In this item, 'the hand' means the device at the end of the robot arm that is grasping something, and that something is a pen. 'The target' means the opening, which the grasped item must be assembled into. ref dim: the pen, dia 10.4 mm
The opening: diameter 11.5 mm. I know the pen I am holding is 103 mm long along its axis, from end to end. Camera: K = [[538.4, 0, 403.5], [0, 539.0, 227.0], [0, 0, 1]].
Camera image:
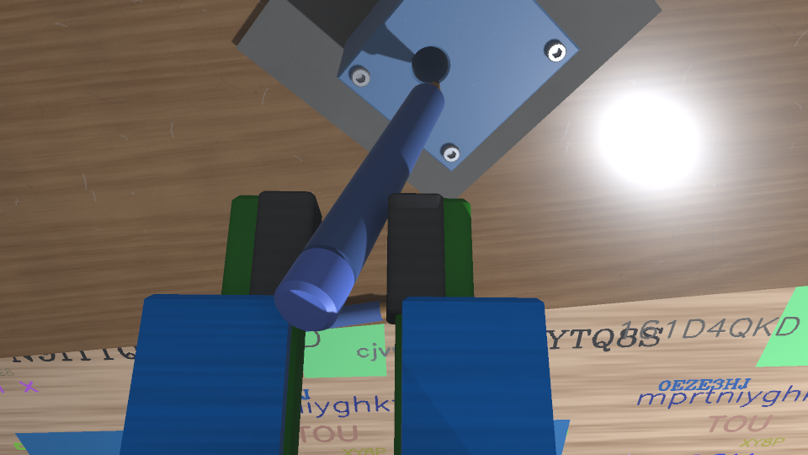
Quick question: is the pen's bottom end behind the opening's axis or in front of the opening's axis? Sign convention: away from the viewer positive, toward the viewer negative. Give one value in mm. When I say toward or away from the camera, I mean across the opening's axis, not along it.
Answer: 3.5
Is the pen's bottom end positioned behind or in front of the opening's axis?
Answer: Behind
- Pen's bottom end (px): (437, 82)
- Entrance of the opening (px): (430, 65)
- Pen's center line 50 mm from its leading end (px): (394, 155)
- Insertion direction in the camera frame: [-0.02, -0.56, 0.83]
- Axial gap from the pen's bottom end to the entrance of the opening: 6.4 mm
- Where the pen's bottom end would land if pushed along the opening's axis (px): (436, 75)
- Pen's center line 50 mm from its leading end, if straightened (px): (452, 156)
